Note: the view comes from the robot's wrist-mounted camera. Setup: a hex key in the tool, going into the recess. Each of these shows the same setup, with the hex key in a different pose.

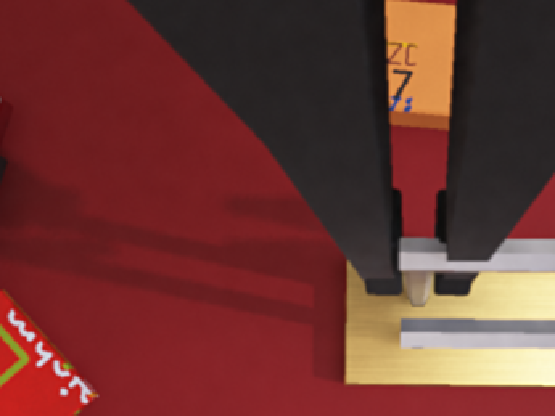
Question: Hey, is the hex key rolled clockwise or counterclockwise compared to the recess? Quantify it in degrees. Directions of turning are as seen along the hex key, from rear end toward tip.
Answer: 0°

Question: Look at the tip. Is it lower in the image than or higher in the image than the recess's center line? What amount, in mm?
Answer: 0 mm

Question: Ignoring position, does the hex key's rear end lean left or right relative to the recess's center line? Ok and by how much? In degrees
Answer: 0°

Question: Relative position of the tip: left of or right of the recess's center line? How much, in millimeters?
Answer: 0 mm

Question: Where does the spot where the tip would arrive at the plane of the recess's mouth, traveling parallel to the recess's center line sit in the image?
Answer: (418, 297)

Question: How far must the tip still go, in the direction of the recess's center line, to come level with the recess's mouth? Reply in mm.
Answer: Unclear when looking along the axis: about 0 to 10 mm. A side view would help.

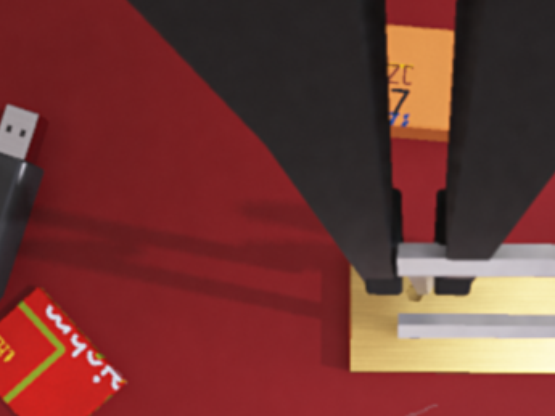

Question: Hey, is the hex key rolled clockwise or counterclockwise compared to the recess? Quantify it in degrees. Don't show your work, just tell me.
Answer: 0°

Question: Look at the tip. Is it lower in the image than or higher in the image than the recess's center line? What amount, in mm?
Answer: 0 mm

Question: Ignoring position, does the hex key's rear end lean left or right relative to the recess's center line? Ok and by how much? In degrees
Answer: 1° left

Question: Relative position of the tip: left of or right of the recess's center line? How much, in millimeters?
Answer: 2 mm right

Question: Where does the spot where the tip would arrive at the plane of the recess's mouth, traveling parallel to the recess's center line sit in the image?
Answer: (422, 291)

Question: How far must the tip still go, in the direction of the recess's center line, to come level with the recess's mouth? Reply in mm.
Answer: Unclear when looking along the axis: about 10 to 29 mm. A side view would help.

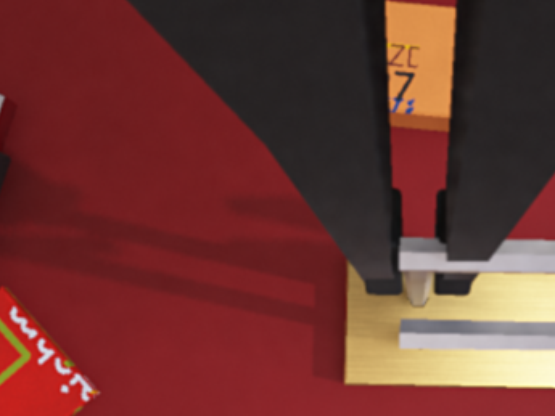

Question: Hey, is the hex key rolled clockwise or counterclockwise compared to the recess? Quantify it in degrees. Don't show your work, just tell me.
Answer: 0°

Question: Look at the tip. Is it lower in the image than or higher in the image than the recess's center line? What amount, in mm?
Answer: 0 mm

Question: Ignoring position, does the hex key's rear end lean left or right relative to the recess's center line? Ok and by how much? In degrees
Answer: 0°

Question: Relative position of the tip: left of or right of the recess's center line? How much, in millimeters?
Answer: 0 mm

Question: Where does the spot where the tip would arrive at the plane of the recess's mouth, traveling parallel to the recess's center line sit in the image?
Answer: (418, 297)

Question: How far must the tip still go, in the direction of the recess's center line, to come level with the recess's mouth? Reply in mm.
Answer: Unclear when looking along the axis: about 0 to 11 mm. A side view would help.

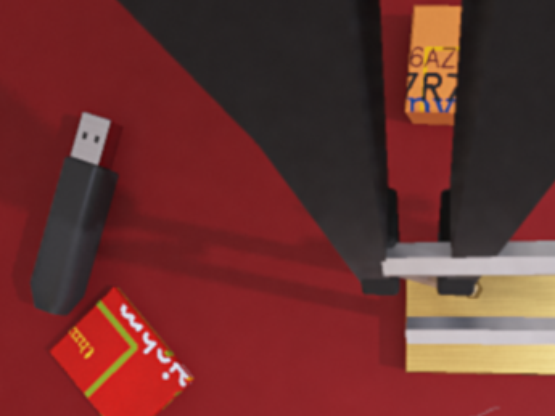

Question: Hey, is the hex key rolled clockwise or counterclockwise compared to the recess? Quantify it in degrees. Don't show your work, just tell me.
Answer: 0°

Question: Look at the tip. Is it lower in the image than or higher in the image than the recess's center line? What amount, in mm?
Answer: 0 mm

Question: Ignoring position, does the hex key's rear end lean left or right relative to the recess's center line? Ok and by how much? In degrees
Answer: 0°

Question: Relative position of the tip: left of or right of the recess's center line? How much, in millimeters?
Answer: 0 mm

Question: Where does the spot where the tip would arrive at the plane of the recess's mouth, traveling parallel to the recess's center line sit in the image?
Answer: (473, 289)

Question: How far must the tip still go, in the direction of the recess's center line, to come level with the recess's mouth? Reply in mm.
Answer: Unclear when looking along the axis: about 2 to 20 mm. A side view would help.

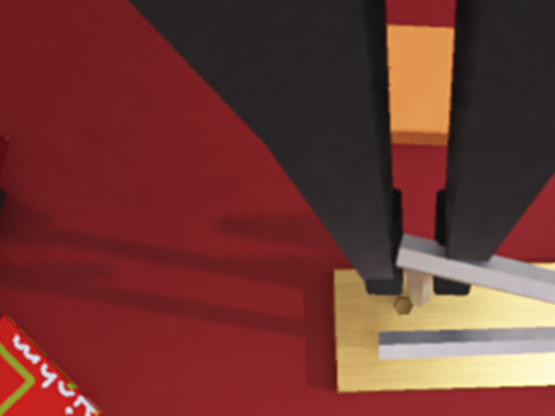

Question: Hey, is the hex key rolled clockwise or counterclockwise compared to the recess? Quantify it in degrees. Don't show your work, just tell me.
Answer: 15° clockwise

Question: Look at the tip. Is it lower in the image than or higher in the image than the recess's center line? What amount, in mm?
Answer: 1 mm higher

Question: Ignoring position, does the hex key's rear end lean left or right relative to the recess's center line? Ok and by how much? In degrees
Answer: 0°

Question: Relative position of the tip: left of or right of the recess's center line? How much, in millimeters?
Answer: 4 mm right

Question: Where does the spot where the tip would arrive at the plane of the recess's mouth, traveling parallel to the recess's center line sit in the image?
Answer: (419, 300)

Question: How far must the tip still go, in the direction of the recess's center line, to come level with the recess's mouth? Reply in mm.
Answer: Unclear when looking along the axis: about 0 to 18 mm. A side view would help.

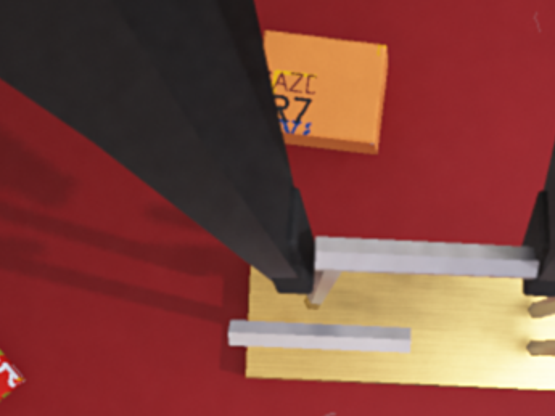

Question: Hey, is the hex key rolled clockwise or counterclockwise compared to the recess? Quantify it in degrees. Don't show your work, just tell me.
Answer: 1° counterclockwise

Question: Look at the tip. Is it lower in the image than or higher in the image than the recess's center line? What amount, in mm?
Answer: 0 mm

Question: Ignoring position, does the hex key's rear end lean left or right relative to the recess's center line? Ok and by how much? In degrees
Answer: 10° right

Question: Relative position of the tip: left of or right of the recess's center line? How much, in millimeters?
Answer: 4 mm right

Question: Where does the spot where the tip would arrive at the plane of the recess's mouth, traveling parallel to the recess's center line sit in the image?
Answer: (327, 301)

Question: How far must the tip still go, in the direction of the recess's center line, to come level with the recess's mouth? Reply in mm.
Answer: Unclear when looking along the axis: about 12 to 31 mm. A side view would help.

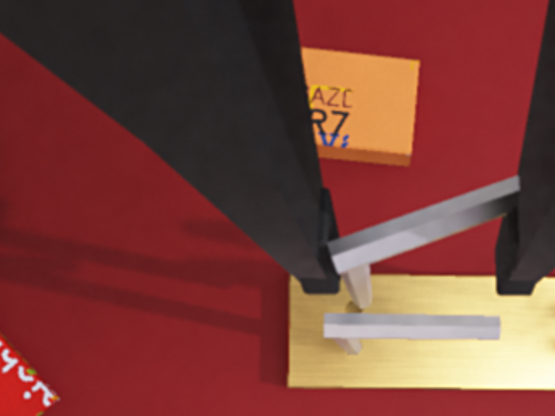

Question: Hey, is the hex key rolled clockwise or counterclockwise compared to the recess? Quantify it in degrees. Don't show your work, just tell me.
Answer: 21° counterclockwise

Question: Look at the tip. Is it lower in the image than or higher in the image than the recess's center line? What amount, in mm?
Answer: 0 mm

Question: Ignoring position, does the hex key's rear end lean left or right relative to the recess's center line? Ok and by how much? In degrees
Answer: 0°

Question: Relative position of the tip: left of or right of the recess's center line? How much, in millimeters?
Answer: 3 mm right

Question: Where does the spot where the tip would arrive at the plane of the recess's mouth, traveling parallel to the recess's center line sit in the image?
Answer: (364, 309)

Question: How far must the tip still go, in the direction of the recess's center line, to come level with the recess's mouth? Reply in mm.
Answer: Unclear when looking along the axis: about 13 to 32 mm. A side view would help.

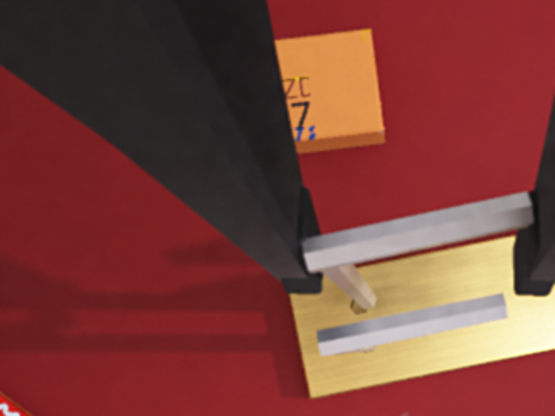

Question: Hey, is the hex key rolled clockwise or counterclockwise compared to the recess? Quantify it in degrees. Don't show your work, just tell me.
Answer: 1° counterclockwise

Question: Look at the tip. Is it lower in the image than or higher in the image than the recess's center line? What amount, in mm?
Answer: 1 mm higher

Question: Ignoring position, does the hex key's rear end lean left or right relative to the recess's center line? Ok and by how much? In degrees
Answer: 0°

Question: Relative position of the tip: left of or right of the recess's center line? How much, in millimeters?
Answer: 3 mm right

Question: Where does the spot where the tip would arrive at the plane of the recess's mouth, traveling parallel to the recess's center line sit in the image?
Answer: (371, 303)

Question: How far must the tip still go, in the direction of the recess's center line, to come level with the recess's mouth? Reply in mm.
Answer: Unclear when looking along the axis: about 5 to 23 mm. A side view would help.
